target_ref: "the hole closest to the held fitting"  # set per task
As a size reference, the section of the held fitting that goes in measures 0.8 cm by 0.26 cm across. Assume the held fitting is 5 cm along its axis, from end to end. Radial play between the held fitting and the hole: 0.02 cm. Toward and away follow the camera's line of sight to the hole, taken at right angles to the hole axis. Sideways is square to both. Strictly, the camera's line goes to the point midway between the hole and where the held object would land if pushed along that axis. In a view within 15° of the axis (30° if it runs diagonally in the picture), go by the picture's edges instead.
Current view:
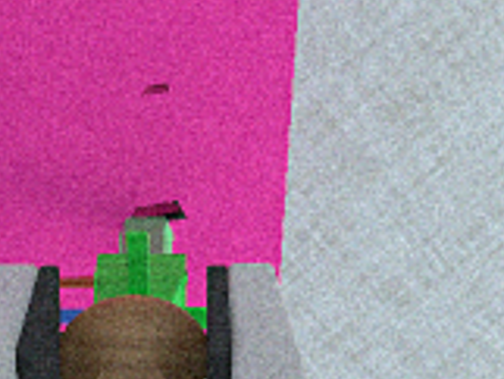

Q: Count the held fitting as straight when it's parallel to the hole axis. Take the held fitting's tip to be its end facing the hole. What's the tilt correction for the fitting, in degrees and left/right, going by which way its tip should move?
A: 12° left
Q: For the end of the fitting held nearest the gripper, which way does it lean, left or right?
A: left
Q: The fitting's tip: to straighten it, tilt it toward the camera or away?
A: Toward, by 21°.
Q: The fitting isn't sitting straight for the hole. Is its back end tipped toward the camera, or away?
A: Toward
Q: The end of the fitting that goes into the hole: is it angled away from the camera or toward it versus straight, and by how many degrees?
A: Away from the camera, 21°
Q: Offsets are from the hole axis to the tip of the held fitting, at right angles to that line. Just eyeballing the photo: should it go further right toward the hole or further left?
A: It should go further right.
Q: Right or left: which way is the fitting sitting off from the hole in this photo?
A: left
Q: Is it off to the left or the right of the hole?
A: left
